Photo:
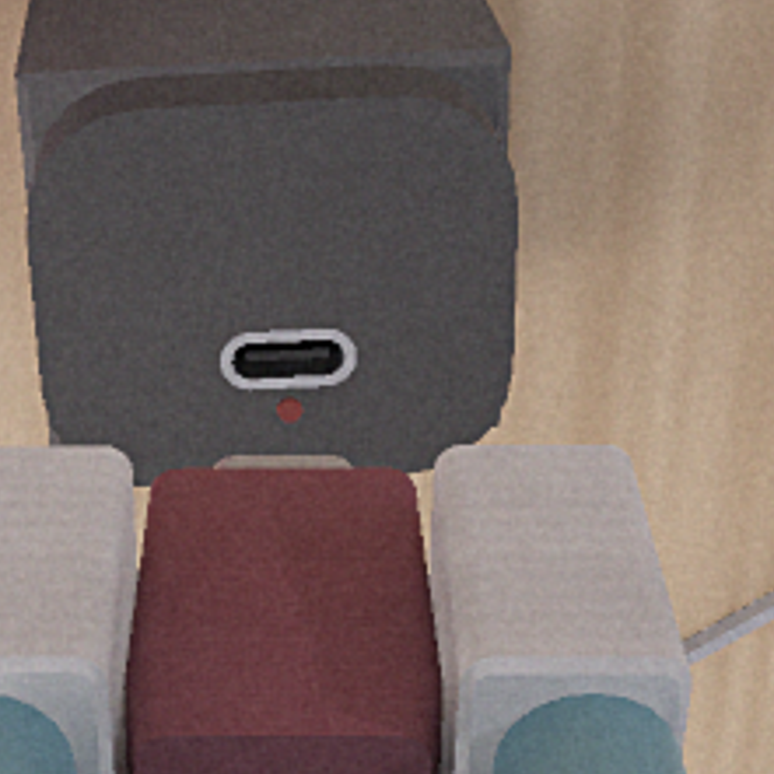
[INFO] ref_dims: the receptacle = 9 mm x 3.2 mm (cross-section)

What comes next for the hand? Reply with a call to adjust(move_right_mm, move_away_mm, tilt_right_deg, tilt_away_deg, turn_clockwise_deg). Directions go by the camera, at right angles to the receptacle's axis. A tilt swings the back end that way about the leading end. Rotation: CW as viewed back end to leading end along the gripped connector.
adjust(1.4, 11.8, 3, 3, -2)
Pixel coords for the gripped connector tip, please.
(282, 473)
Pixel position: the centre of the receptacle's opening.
(288, 359)
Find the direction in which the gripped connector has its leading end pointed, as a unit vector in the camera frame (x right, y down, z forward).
[0.04, -0.46, 0.89]
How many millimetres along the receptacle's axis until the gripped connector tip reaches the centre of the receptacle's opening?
41 mm
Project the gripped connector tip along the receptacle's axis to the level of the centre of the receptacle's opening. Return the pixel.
(253, 222)
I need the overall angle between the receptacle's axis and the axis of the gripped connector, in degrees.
4 deg
